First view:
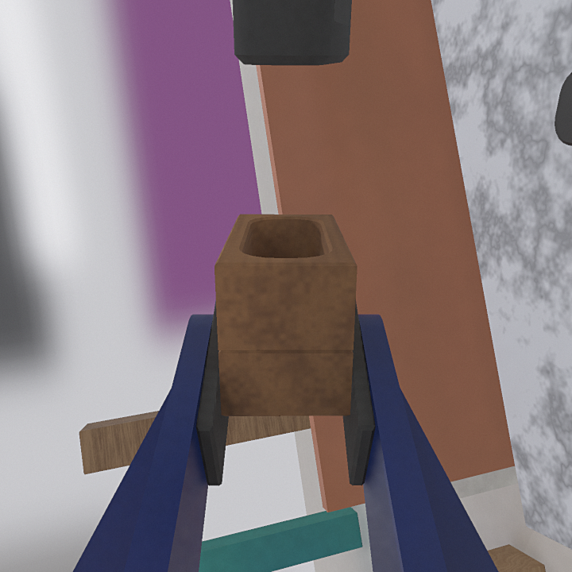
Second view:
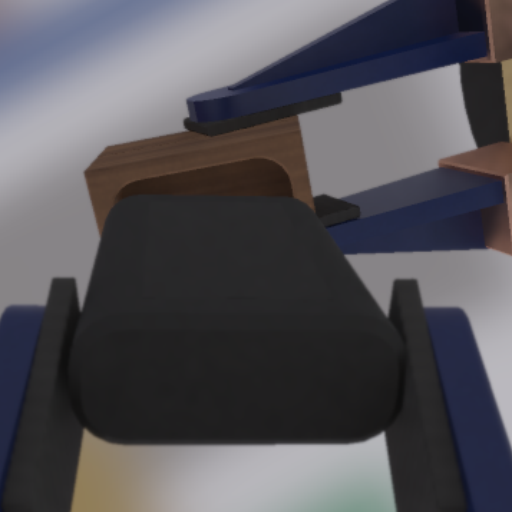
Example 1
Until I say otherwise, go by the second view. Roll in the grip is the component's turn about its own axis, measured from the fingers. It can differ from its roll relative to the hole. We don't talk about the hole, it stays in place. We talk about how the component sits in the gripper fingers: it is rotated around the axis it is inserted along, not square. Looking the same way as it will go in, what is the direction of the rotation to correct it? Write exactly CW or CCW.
CCW
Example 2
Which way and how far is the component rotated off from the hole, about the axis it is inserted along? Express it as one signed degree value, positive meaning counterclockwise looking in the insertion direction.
-13°
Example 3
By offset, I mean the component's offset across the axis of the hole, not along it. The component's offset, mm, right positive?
3.1 mm
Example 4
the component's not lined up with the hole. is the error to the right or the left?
to the right
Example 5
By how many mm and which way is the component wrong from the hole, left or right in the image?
3.1 mm right
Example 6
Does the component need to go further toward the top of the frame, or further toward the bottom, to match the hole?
Further toward the bottom
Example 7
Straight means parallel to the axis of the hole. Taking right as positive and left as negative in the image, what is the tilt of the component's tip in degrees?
-6°
